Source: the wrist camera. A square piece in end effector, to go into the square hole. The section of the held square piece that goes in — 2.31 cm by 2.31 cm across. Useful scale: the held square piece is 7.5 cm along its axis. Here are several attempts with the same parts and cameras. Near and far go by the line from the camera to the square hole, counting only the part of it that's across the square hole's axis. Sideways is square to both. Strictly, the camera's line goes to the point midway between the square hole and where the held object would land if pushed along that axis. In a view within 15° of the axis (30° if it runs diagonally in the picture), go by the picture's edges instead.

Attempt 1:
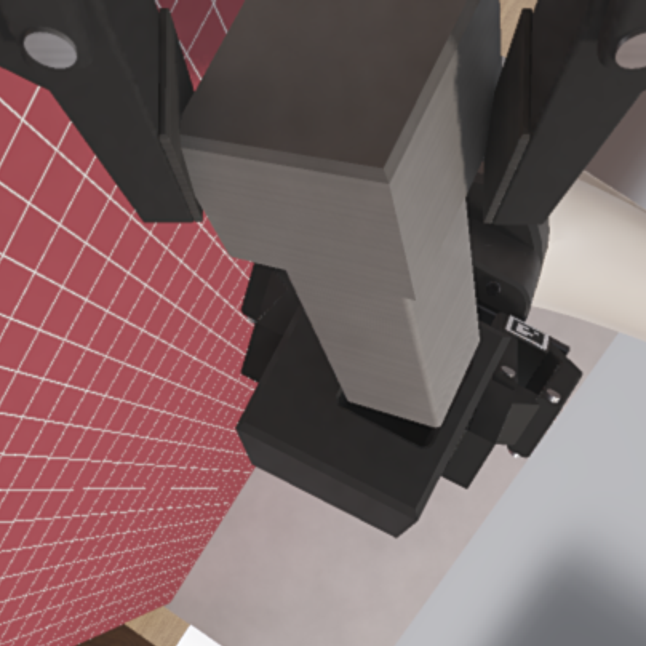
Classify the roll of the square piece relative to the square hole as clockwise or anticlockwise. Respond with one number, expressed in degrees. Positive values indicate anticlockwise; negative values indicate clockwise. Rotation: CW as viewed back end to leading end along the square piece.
3

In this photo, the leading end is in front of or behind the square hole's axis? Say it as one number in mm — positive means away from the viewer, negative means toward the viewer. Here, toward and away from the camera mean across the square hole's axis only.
-2

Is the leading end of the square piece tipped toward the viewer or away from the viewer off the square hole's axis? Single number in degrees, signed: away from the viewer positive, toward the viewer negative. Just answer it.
-6

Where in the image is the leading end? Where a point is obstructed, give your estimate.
(412, 371)

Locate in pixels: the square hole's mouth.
(404, 380)

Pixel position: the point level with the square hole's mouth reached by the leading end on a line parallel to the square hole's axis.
(405, 388)

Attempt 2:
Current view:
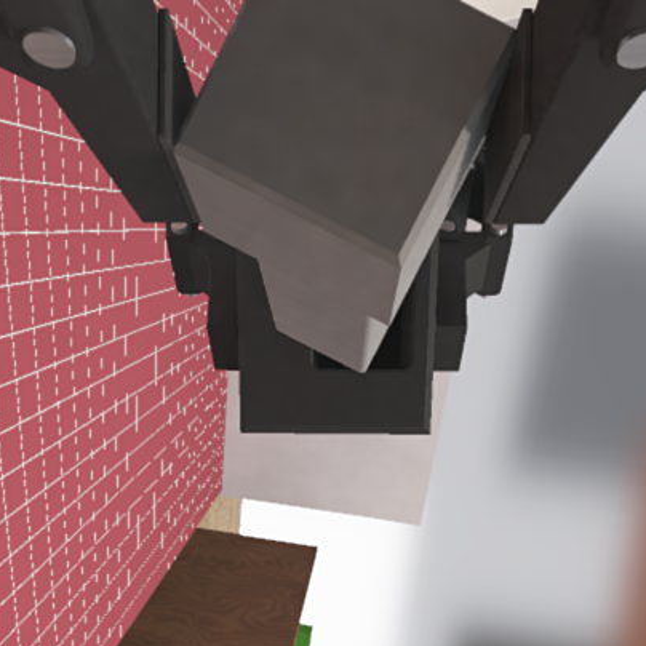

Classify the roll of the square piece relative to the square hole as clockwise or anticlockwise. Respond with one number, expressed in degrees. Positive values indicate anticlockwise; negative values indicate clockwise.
-27

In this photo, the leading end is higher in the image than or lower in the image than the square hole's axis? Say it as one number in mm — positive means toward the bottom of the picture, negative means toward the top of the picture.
0

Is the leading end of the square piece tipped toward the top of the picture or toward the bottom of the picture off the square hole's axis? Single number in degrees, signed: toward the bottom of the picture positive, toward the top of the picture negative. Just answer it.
13

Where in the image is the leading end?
(342, 308)

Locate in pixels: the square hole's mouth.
(362, 317)

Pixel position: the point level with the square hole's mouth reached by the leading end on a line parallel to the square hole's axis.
(342, 315)

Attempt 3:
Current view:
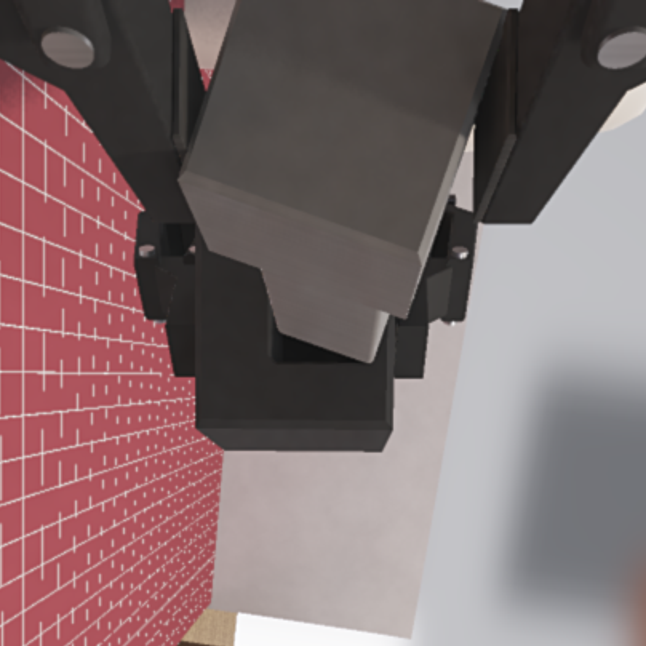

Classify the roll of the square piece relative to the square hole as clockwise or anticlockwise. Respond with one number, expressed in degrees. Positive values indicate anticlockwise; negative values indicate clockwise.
-19

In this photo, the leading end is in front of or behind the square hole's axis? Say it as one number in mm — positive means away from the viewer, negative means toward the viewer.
-2

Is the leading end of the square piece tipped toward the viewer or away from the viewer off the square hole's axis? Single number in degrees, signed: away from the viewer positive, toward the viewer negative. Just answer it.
0

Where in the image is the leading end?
(340, 301)

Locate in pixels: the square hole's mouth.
(321, 310)

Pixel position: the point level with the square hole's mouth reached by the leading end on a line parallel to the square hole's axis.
(340, 317)

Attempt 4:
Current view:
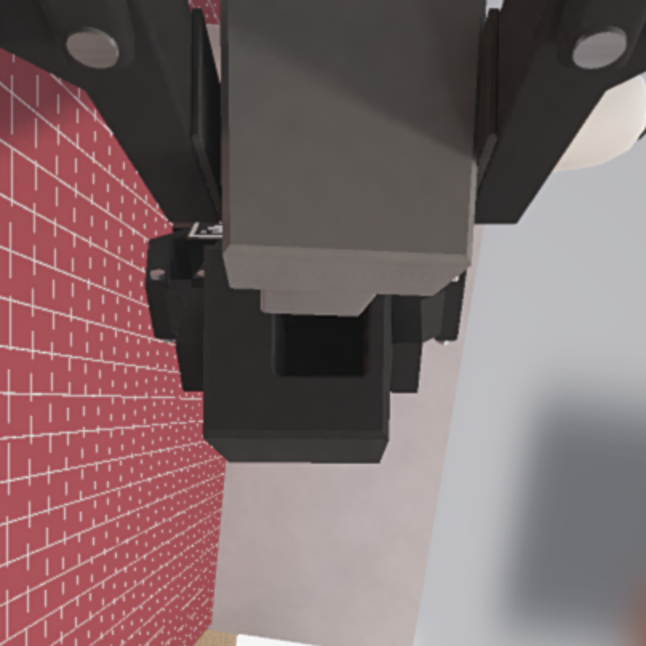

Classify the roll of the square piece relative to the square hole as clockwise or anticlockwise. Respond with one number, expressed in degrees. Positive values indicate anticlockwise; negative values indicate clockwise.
0

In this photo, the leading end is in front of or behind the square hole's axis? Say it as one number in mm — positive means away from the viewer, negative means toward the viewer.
7

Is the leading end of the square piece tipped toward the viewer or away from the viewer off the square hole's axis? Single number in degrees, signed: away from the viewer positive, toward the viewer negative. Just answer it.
11

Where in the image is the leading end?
(311, 261)

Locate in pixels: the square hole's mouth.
(321, 328)

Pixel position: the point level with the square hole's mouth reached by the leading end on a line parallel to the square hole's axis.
(315, 302)

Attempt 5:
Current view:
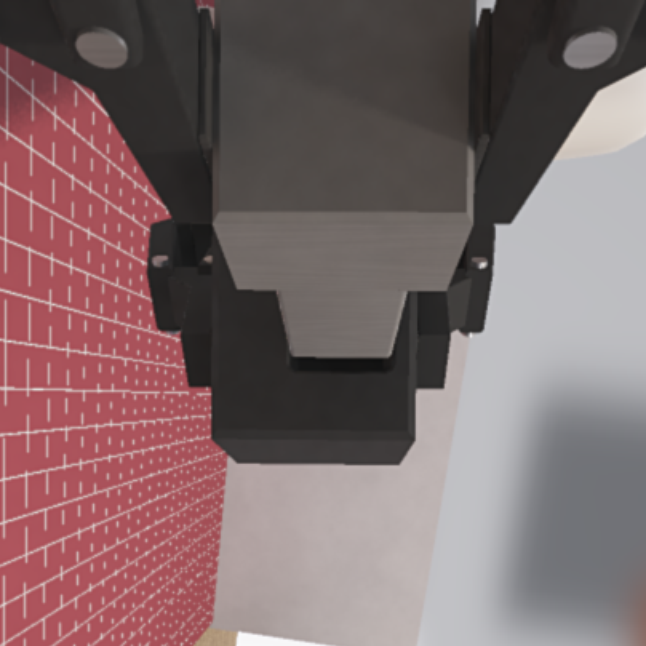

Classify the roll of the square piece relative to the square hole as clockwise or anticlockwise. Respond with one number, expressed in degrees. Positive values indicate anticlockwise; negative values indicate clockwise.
0

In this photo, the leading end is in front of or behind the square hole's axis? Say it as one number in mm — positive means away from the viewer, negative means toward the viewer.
0

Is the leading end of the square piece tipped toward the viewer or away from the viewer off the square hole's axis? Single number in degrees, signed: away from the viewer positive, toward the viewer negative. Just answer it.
0

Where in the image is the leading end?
(341, 308)

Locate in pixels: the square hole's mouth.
(341, 318)

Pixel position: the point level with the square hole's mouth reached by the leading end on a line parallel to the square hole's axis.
(341, 318)

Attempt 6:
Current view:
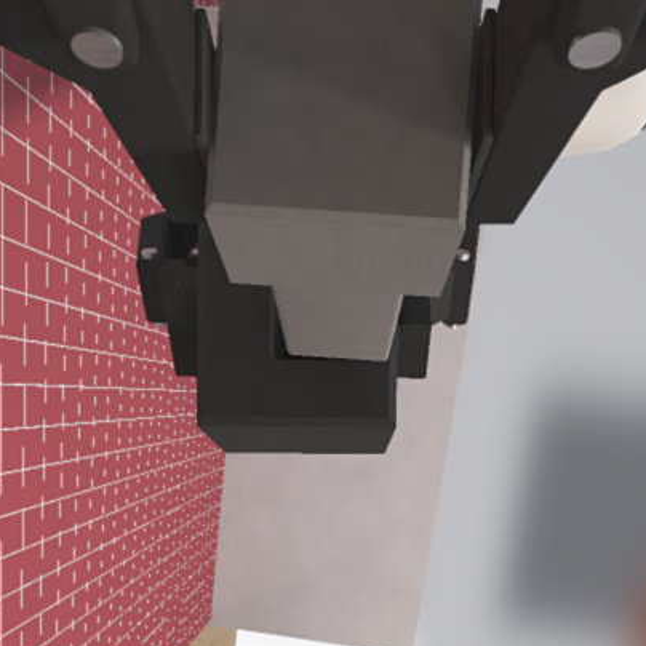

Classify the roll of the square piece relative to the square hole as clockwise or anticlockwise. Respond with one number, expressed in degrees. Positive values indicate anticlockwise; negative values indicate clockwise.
-4

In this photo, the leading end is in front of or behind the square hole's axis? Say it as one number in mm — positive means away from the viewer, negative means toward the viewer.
-4

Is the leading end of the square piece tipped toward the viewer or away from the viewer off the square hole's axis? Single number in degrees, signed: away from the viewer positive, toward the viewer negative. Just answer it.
0

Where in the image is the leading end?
(341, 309)

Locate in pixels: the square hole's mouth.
(323, 308)

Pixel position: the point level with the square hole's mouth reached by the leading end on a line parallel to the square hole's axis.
(341, 325)

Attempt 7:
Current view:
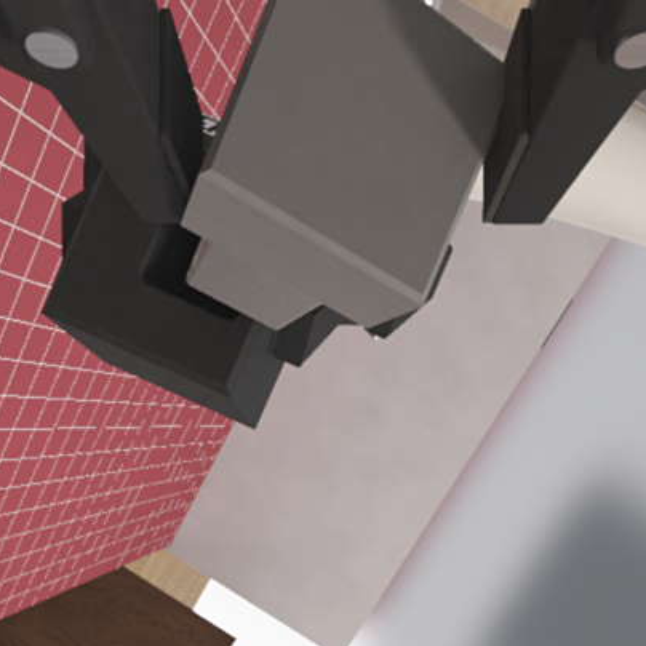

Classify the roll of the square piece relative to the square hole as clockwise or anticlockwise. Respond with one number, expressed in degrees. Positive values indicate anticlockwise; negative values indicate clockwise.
1

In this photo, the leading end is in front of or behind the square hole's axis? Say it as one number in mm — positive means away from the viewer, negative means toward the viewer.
-8

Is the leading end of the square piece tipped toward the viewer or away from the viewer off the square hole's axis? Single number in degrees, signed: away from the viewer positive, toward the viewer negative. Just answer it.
16

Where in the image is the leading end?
(251, 260)

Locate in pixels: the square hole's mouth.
(207, 251)

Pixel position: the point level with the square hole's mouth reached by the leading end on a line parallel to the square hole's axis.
(254, 271)

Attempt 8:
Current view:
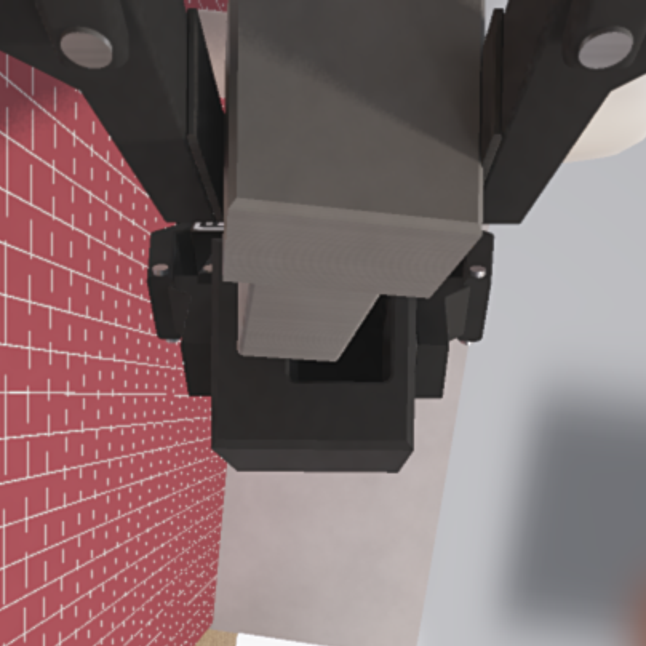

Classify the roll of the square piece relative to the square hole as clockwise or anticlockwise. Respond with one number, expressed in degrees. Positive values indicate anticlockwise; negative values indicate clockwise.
0

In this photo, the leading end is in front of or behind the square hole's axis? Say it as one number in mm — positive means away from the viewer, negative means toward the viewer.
3

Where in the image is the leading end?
(288, 309)

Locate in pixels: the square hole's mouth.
(340, 329)

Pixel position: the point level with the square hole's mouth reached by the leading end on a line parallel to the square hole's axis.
(291, 322)
